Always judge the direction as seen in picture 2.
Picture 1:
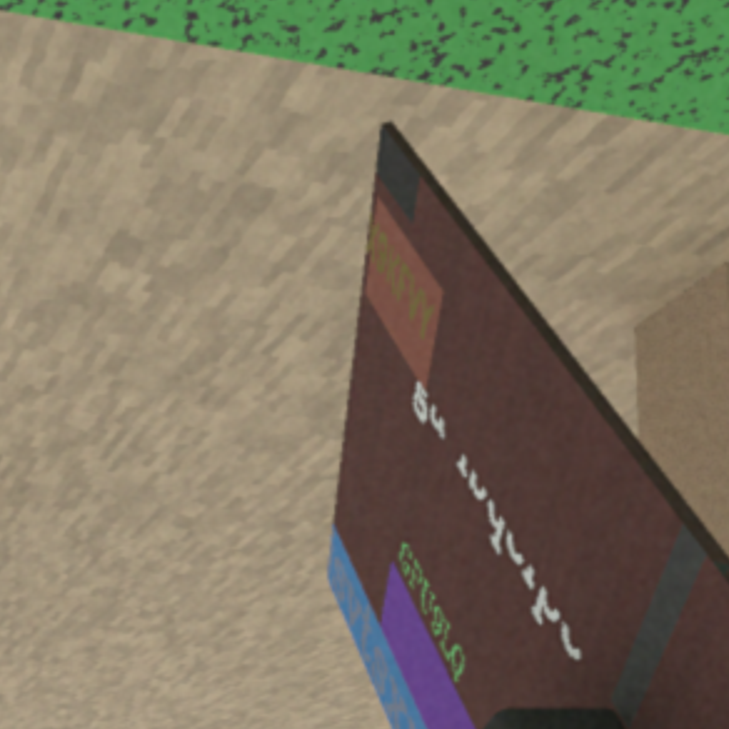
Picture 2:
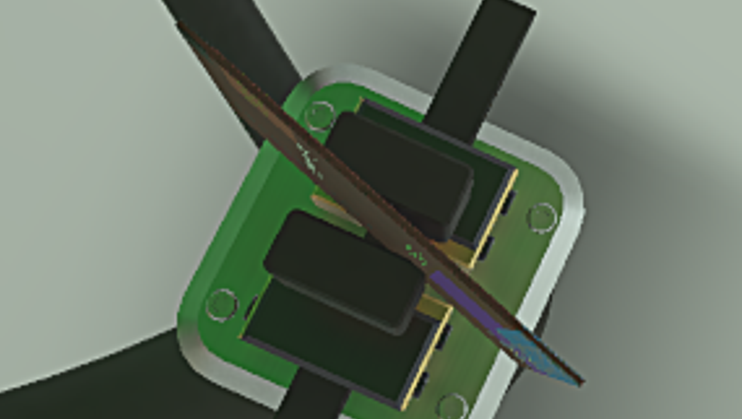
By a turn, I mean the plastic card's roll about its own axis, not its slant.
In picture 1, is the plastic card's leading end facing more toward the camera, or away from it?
away
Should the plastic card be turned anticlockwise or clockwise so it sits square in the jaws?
anticlockwise
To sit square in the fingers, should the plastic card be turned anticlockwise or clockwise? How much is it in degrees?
17° anticlockwise
